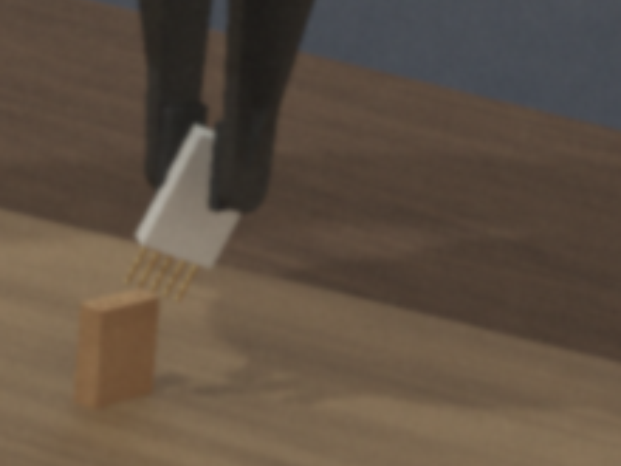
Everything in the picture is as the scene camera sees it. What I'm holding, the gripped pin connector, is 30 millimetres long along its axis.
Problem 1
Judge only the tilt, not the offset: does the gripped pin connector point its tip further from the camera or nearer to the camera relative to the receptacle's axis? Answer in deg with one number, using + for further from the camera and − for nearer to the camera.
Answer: +3
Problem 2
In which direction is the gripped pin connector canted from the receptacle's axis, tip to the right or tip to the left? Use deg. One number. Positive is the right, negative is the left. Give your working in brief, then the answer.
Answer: Tip at (152, 292)
10 mm back along its center line: (178, 242)
If it were straight, that would be at (156, 235)
The difference has a component of 22.8 px to the right
At about 5.91 px/mm, that's 22.8 / 5.91 = 3.9 mm
Its top leans asin(3.9 / 10) = 23° that way, so its tip points to the left
Answer: -23
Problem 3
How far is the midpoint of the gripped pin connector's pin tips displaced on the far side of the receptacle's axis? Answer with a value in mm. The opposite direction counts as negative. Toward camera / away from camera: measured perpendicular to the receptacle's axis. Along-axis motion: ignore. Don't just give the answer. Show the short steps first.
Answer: Tip at (152, 292), receptacle at (120, 299)
Gap along the axis ≈ 3.5 mm
Pushed straight in, it lands at (150, 311)
Its miss has a component of 9.3 px nearer to the camera
Scale that way ≈ 1.66 px/mm
Offset = 9.3 / 1.66 = 5.6 mm
Answer: -5.6
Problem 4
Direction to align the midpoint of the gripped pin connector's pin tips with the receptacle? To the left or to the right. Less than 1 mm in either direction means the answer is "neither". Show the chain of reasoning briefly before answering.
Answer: Tip at (152, 292), receptacle at (120, 299)
Gap along the axis ≈ 3.5 mm
Pushed straight in, it lands at (150, 311)
Its miss has a component of 30.9 px to the right
Scale that way ≈ 5.82 px/mm
Offset = 30.9 / 5.82 = 5.3 mm
Answer: Left
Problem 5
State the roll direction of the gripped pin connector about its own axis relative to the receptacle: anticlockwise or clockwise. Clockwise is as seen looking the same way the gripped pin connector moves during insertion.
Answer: Clockwise
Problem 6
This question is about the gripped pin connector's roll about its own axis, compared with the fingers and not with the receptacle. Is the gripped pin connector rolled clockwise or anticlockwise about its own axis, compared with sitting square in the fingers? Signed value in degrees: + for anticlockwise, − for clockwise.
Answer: -26
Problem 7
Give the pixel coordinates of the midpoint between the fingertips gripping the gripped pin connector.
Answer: (204, 201)
